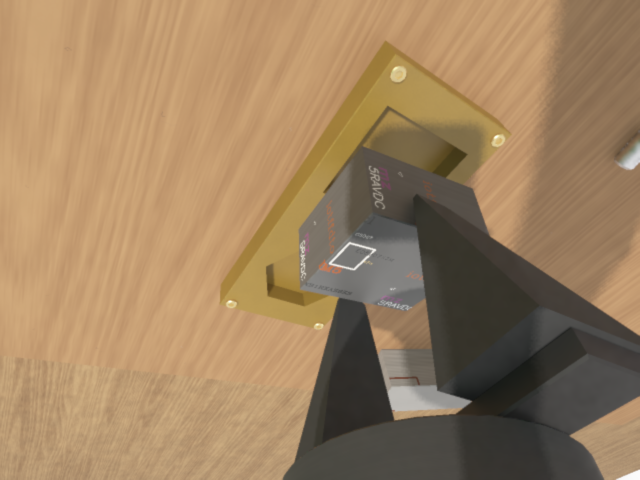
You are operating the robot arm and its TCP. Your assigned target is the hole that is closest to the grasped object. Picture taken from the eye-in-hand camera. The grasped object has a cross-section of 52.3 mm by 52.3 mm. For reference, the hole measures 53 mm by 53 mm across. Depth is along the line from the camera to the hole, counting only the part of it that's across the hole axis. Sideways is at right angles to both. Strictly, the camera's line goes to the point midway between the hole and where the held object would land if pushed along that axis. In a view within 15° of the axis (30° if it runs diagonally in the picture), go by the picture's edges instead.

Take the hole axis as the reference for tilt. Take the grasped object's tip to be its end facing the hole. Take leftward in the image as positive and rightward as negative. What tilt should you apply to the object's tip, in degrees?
9°
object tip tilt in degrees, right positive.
9
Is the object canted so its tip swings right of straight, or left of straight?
Right
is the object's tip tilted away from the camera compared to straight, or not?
no
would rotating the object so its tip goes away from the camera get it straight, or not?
yes
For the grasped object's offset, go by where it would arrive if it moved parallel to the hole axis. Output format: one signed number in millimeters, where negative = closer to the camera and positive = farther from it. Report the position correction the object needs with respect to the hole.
15
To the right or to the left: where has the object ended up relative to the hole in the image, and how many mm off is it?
To the left, 12 mm
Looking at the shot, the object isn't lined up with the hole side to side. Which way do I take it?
Right
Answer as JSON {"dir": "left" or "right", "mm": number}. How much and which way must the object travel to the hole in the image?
{"dir": "right", "mm": 12}
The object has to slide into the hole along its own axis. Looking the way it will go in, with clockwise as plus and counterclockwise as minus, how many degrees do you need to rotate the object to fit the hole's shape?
+6°
